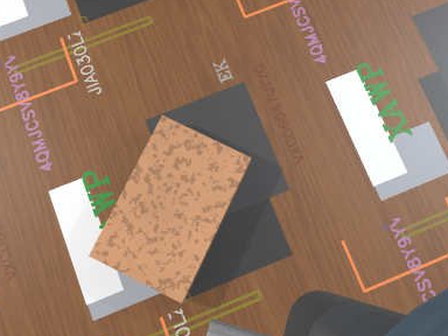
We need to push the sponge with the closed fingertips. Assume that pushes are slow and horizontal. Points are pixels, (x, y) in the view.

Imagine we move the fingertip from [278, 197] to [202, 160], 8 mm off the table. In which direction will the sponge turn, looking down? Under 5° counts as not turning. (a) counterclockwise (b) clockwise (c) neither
a
